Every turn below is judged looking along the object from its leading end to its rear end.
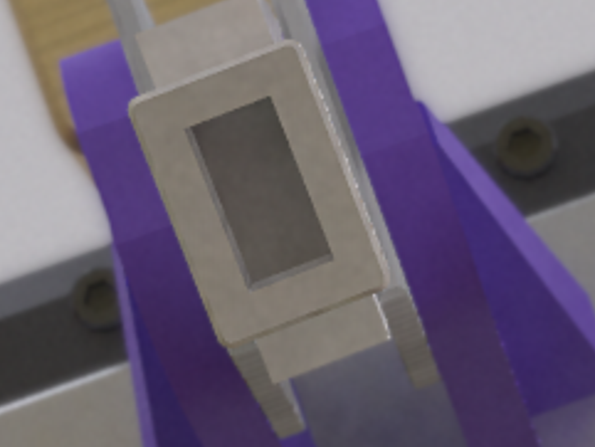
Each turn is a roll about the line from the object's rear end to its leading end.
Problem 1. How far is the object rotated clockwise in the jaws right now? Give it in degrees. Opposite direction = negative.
-1

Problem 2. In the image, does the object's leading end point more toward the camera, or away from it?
Toward

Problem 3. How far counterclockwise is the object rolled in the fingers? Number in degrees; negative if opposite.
1
